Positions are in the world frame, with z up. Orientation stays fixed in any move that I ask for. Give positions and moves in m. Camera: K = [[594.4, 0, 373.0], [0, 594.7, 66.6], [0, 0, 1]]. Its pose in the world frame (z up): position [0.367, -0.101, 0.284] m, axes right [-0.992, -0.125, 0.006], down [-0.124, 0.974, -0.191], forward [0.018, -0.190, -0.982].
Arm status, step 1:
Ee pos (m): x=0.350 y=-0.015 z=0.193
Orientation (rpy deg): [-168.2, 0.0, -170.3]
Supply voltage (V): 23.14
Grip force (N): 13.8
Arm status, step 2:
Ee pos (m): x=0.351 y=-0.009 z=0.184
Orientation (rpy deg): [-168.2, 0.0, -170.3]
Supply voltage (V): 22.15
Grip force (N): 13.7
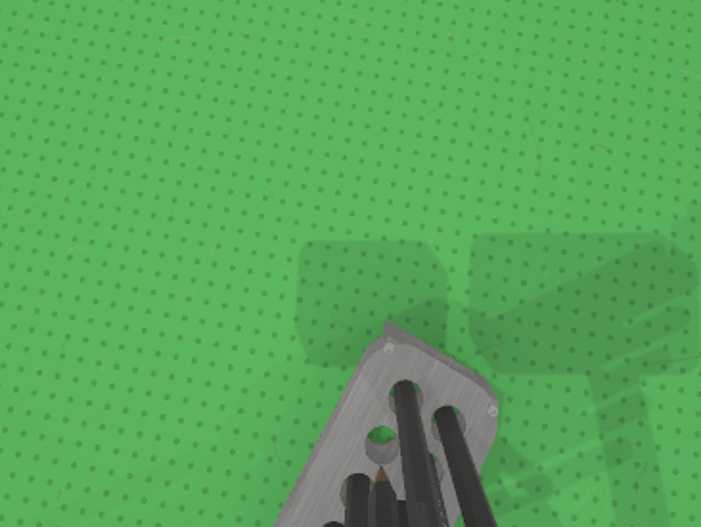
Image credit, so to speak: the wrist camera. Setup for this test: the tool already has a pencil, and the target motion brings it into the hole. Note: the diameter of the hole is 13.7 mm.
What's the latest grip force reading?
13.7 N
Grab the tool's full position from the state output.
x=0.351 y=-0.009 z=0.184
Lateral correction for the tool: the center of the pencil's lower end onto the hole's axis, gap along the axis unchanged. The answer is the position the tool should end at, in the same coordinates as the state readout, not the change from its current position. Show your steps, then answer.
Now at x=0.351 y=-0.009 z=0.184
Move by x=-0.001 y=0.003 z=0.000
x: 0.351 - 0.001 = 0.350
y: -0.009 + 0.003 = -0.006
z: 0.184 + 0.000 = 0.184
Final answer: x=0.350 y=-0.006 z=0.184
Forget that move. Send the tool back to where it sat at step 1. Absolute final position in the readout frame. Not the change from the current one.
x=0.350 y=-0.015 z=0.193
